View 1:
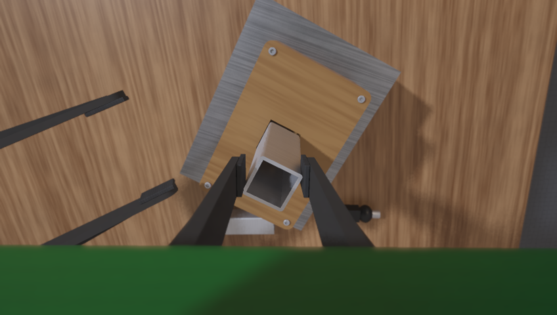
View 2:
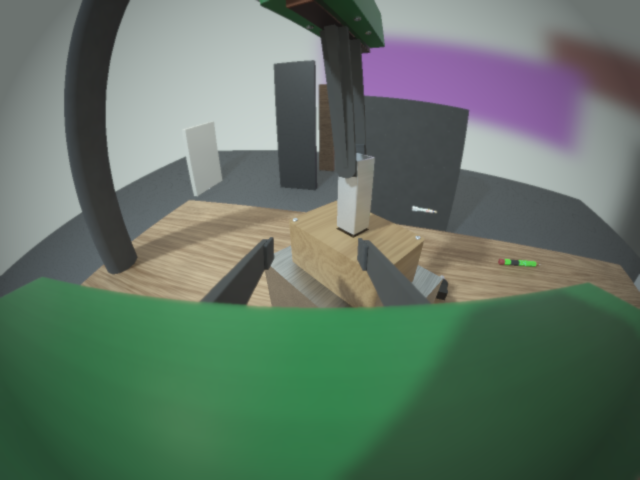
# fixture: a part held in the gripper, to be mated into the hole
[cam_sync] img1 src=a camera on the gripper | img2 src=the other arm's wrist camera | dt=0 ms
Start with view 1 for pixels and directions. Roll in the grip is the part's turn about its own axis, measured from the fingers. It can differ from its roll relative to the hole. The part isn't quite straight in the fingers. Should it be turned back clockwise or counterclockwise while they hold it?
It should be turned back counterclockwise, 26 degrees.
